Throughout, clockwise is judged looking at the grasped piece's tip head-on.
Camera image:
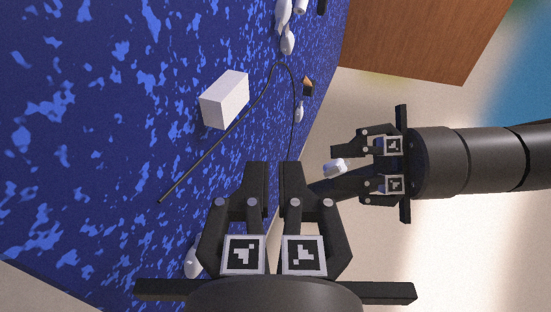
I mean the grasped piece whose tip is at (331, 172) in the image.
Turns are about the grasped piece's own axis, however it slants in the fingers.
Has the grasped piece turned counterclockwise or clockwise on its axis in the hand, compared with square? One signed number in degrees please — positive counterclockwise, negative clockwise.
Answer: 22.0
